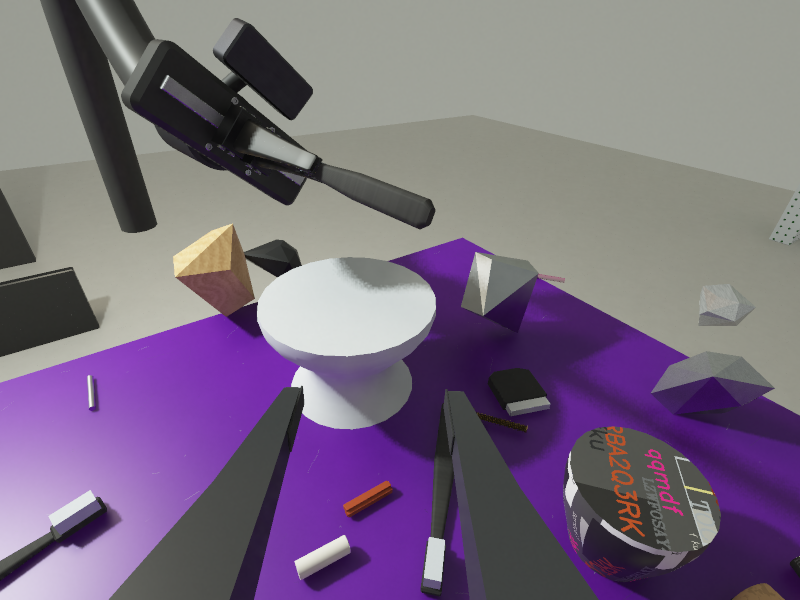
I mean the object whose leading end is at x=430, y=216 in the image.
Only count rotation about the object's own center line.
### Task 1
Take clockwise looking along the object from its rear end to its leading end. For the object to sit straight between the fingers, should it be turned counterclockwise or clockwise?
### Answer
counterclockwise
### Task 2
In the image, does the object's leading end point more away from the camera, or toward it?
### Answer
toward
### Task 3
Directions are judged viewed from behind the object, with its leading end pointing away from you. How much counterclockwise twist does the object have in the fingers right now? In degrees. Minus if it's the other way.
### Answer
-17
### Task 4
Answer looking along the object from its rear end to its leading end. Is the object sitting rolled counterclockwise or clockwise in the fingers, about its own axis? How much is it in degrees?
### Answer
clockwise, 17°
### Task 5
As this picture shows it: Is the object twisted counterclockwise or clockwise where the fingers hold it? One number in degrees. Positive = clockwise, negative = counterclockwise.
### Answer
-17
